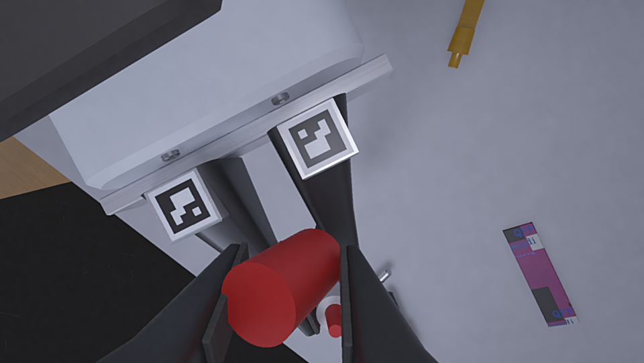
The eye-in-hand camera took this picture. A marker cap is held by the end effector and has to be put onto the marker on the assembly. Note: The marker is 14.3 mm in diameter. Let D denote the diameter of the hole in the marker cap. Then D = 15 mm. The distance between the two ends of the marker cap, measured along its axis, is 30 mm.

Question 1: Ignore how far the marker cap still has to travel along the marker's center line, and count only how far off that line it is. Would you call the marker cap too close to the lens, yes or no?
Yes

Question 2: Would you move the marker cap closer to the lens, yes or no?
No

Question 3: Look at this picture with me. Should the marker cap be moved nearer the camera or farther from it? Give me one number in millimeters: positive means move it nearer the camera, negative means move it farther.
-24 mm

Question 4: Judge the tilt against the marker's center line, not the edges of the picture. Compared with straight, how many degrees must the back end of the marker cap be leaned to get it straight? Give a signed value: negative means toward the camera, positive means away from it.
-1.6°

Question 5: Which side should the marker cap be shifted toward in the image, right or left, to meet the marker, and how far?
Right, 7 mm

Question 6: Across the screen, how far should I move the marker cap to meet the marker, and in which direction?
7 mm to the right

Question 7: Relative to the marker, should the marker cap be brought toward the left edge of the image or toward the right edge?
It should be brought toward the right edge.

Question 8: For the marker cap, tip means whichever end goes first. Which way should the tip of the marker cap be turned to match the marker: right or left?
Left

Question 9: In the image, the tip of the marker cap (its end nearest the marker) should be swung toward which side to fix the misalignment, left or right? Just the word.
left
